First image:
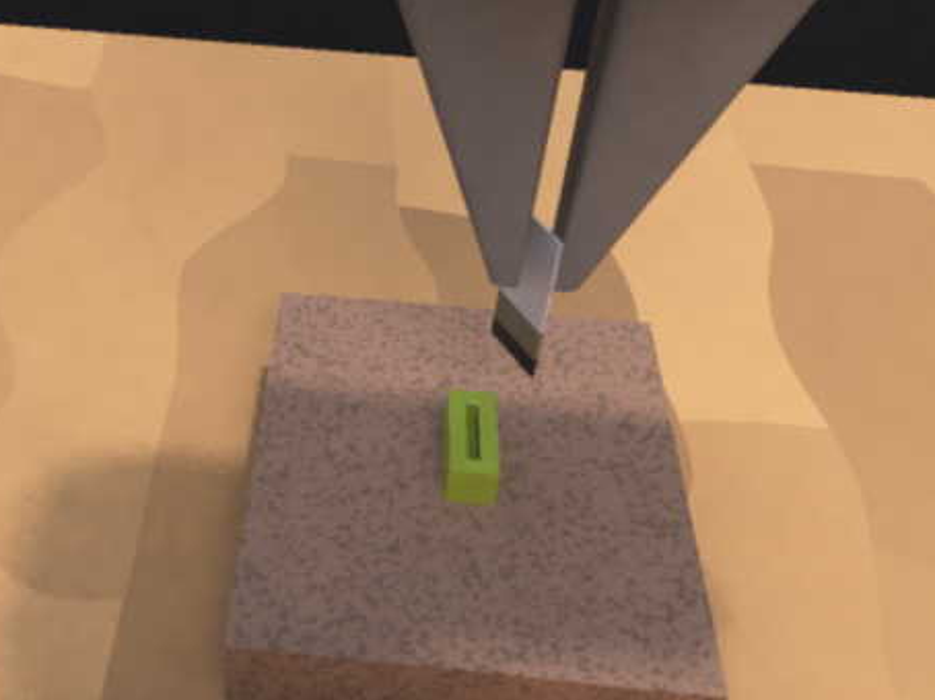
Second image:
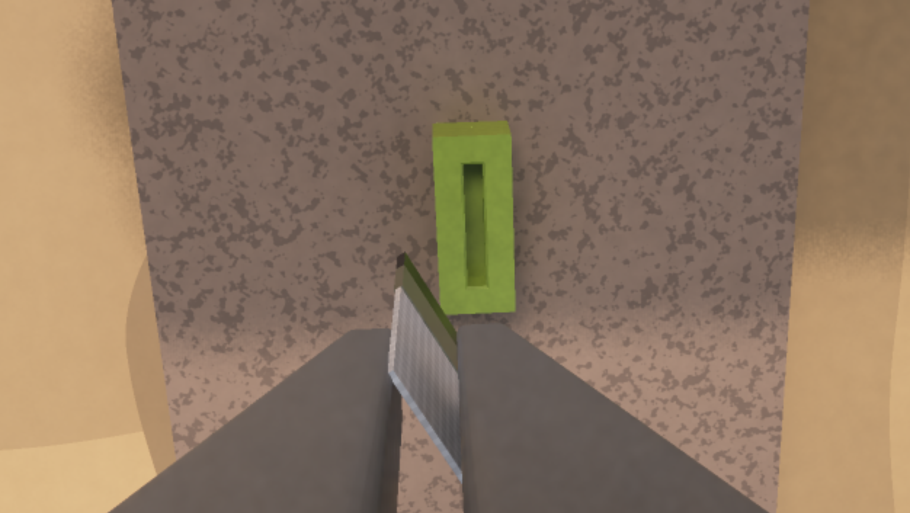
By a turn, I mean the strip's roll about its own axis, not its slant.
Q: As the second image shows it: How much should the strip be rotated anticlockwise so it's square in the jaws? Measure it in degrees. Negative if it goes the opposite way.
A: -28
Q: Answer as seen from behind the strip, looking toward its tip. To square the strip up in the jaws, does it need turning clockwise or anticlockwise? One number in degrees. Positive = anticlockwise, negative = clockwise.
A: -28
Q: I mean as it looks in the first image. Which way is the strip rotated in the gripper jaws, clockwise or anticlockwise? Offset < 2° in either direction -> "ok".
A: anticlockwise
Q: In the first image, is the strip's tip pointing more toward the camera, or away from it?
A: away
